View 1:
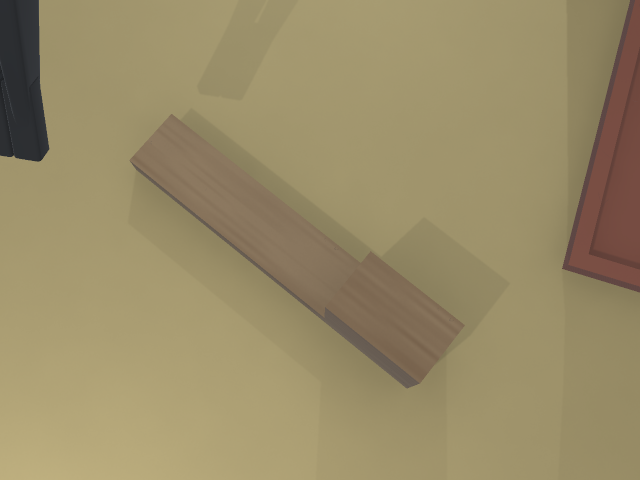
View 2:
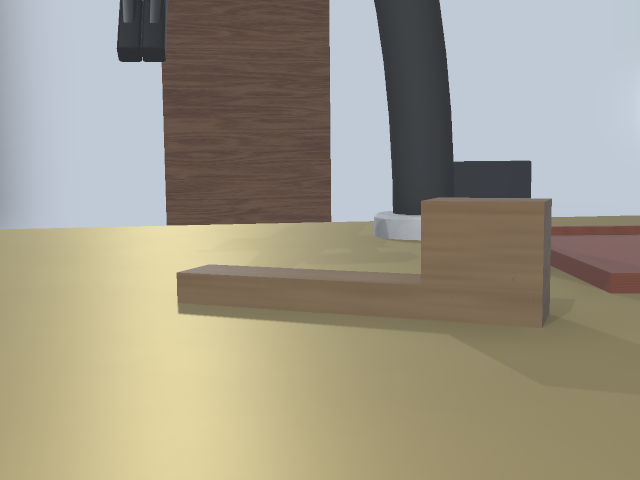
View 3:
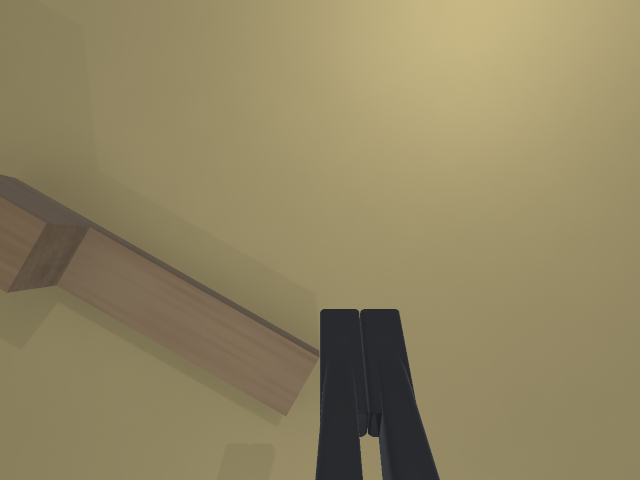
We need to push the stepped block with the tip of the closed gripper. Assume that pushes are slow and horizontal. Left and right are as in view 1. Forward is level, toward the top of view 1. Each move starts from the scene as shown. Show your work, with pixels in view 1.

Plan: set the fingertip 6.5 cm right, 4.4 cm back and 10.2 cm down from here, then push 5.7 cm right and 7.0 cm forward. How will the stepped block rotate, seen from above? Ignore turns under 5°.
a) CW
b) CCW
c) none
Center of mass: [327, 277]
Path: [230, 313] to [352, 169]
Looking along the push, its line passes 2.5 cm left of the center of mass.
Pushing on the left turns it clockwise.
Answer: a

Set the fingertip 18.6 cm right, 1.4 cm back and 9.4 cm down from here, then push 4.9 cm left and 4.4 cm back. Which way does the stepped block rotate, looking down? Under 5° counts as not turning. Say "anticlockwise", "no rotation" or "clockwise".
Center of mass: [327, 277]
Path: [491, 246] to [387, 342]
Looking along the push, its line passes 4.0 cm left of the center of mass.
Pushing on the left turns it clockwise.
Answer: clockwise

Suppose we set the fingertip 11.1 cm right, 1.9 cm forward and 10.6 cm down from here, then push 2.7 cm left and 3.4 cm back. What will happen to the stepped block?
Center of mass: [327, 277]
Path: [329, 185] to [274, 254]
Looking along the push, its line passes 2.8 cm right of the center of mass.
Pushing on the right turns it counterclockwise.
Answer: It slides, and turns counterclockwise by about 20° (seen from above).

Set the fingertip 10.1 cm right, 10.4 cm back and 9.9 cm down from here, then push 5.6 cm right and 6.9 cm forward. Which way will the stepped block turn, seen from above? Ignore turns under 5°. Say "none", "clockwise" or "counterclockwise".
Center of mass: [327, 277]
Path: [306, 447] to [429, 292]
Looking along the push, its line passes 4.1 cm right of the center of mass.
Pushing on the right turns it counterclockwise.
Answer: counterclockwise

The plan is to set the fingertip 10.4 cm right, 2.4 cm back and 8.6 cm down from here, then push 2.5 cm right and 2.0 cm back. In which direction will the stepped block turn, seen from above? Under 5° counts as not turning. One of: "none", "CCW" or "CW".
Center of mass: [327, 277]
Path: [315, 263] to [371, 309]
The line of the push goes through the center of mass.
That leaves almost no lever to turn it.
Answer: none

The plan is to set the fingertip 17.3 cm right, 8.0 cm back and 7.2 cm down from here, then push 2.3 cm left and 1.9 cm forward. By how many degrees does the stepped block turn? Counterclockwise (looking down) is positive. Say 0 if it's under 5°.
Center of mass: [327, 277]
Path: [479, 389] to [422, 343]
The line of the push goes through the center of mass.
That leaves almost no lever to turn it.
Answer: 0
